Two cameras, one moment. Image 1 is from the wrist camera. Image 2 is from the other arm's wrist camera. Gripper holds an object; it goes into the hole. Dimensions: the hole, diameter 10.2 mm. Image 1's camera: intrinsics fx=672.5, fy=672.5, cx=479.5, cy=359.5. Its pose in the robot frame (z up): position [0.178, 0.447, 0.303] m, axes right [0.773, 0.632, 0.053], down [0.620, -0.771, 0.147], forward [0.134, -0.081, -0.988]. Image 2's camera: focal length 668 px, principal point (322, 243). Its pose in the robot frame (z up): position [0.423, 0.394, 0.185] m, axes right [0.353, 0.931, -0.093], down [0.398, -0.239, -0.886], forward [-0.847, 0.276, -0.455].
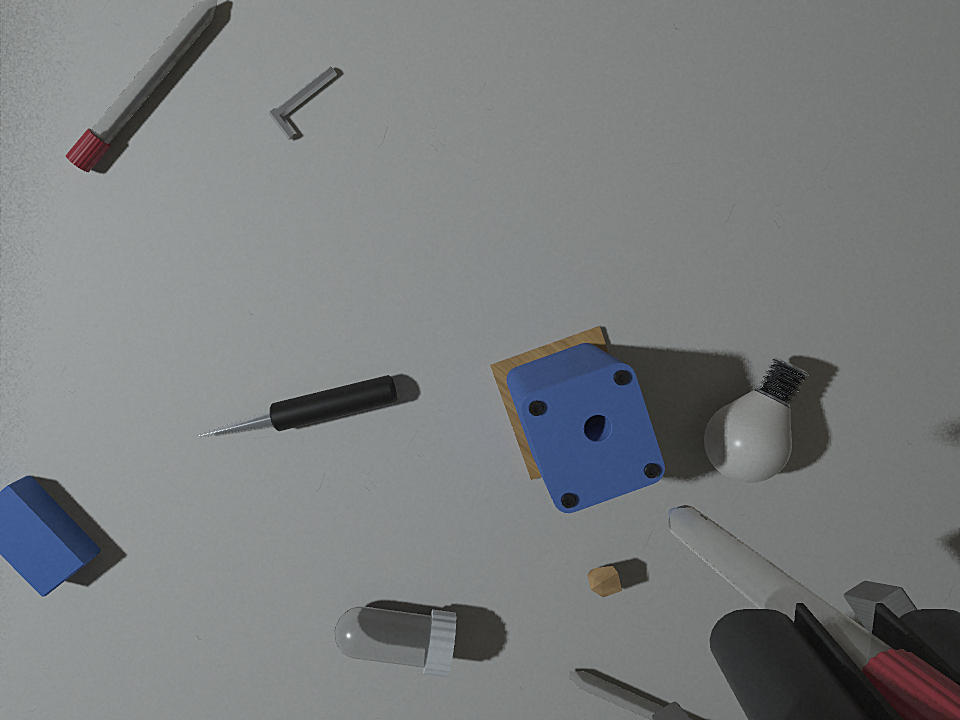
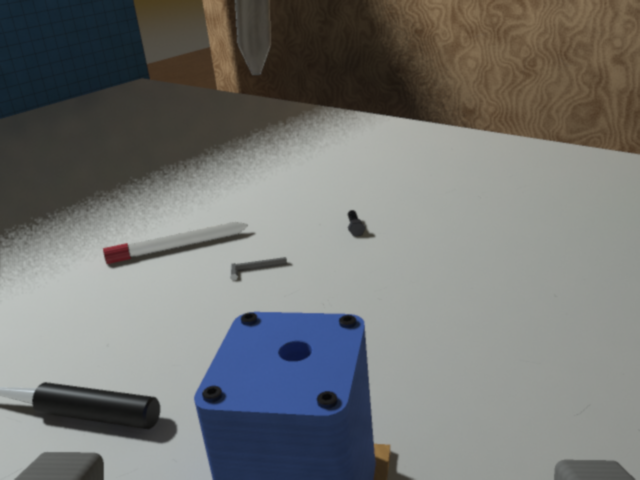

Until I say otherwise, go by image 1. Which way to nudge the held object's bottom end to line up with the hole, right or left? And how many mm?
0.8 mm right
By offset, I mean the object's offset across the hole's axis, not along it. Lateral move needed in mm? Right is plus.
0.8 mm
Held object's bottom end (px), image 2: (256, 74)
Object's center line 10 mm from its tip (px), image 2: (253, 32)
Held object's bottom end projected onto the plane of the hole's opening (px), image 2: (294, 349)
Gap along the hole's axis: 84.1 mm
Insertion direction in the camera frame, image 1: [-0.05, -0.15, 0.99]
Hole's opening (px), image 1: (598, 428)
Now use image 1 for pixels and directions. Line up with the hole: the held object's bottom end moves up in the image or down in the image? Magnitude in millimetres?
0.3 mm down
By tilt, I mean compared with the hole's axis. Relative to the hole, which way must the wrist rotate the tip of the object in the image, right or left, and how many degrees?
Right, 4 degrees
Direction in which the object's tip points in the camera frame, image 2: [0.01, 0.90, 0.44]
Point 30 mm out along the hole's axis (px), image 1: (618, 451)
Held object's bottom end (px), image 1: (672, 512)
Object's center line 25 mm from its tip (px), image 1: (720, 549)
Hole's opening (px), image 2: (295, 350)
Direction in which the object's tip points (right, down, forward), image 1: [-0.12, -0.09, 0.99]
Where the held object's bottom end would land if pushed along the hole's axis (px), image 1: (596, 427)
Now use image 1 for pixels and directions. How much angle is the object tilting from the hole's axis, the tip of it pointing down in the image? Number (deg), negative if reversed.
3
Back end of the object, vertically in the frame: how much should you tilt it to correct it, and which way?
3°, down
